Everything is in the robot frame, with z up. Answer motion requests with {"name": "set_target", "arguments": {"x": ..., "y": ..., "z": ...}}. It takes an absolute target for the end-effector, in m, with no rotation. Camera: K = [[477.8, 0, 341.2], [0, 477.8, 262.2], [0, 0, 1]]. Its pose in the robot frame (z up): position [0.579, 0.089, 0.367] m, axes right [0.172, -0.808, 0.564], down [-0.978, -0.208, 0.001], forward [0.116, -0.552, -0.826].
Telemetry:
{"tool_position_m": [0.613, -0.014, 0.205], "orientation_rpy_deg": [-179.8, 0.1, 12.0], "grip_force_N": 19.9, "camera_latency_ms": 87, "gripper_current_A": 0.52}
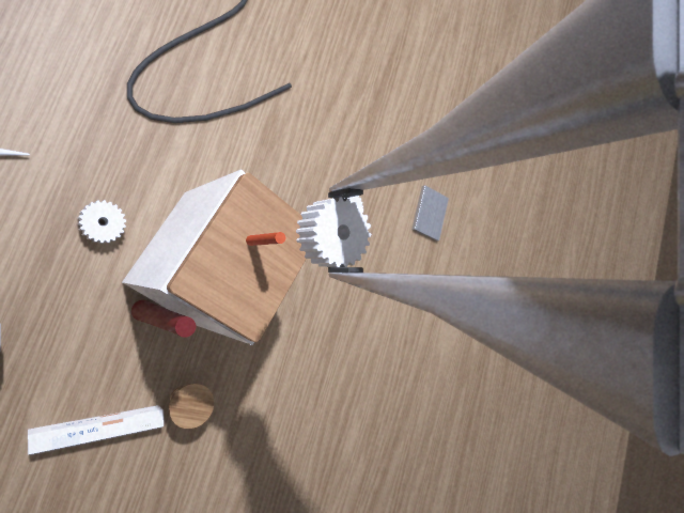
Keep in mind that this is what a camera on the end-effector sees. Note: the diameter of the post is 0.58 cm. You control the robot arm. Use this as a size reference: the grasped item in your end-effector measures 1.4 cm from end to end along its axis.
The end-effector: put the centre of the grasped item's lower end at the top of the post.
{"name": "set_target", "arguments": {"x": 0.613, "y": -0.014, "z": 0.164}}

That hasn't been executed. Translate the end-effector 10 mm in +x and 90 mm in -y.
{"name": "set_target", "arguments": {"x": 0.623, "y": -0.104, "z": 0.205}}
